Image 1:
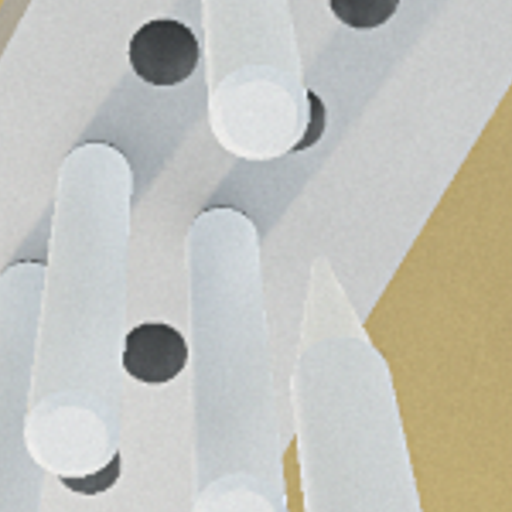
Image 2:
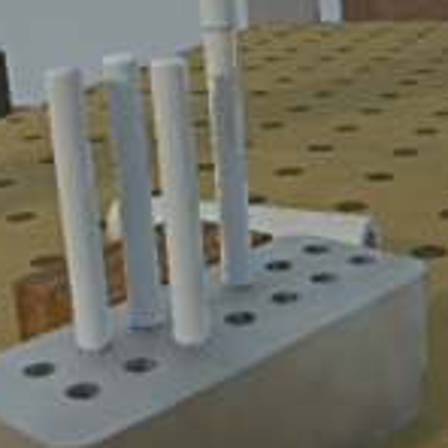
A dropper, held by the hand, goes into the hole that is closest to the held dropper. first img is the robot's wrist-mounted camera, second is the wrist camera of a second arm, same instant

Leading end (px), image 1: (320, 264)
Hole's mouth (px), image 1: (291, 118)
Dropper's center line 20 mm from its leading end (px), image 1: (334, 349)
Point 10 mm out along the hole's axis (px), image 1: (297, 148)
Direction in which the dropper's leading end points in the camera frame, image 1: [0.02, -0.26, 0.97]
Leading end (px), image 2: (229, 145)
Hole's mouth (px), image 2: (240, 318)
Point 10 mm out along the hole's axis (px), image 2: (238, 279)
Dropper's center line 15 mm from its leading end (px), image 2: (224, 79)
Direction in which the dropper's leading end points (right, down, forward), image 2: [0.11, 0.95, 0.28]
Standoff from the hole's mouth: 41.9 mm
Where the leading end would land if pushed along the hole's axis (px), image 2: (241, 318)
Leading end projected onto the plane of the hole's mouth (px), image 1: (293, 118)
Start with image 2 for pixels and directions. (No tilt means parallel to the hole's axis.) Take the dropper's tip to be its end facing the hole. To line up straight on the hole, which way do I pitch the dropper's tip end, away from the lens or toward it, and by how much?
Away from the lens, 2°
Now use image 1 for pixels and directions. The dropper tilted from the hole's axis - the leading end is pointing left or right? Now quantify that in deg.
0°
